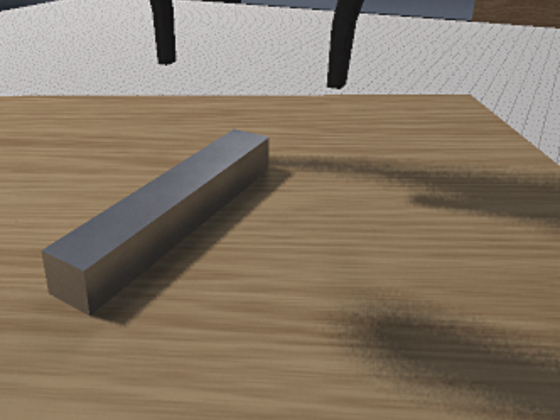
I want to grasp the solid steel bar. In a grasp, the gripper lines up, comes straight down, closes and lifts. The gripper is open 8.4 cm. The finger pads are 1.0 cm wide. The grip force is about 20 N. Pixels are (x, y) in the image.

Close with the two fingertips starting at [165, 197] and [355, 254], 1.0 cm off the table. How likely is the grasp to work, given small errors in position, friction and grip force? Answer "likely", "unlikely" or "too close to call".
unlikely
